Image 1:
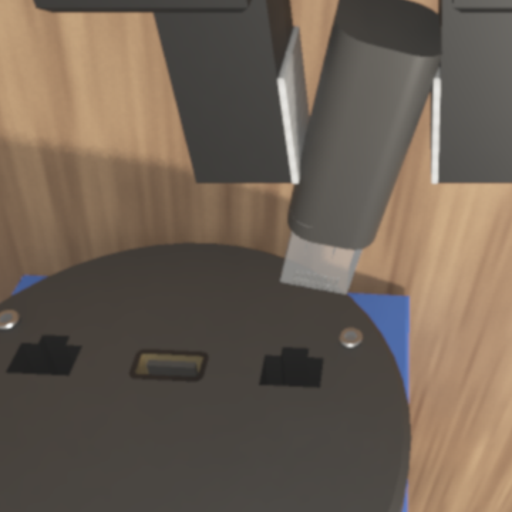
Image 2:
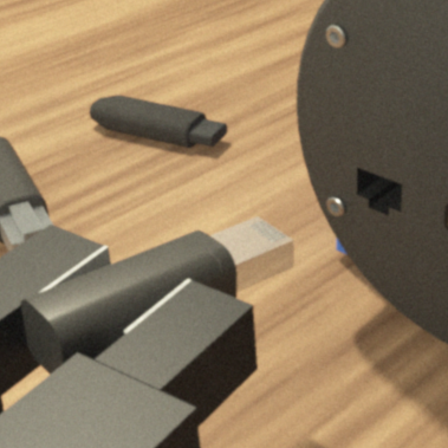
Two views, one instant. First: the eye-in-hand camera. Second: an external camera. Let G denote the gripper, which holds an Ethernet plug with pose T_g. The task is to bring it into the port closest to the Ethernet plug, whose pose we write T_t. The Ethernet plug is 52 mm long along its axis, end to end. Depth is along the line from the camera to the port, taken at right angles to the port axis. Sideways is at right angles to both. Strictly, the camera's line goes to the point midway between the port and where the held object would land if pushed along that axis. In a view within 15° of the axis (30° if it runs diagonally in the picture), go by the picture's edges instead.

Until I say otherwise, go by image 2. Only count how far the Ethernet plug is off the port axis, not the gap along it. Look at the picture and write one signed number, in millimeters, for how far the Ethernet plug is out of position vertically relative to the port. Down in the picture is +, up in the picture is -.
-4 mm

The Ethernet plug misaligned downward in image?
No

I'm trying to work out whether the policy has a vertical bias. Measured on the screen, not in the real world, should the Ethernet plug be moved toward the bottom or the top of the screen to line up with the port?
Bottom

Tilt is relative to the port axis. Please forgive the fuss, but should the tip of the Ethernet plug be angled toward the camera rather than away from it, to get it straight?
No

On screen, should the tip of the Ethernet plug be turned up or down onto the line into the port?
up

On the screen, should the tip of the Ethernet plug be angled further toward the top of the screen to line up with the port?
Yes

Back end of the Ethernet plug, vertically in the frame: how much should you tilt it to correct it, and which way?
10°, down

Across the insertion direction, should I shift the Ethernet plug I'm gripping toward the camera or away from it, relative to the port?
I should shift it toward the camera.
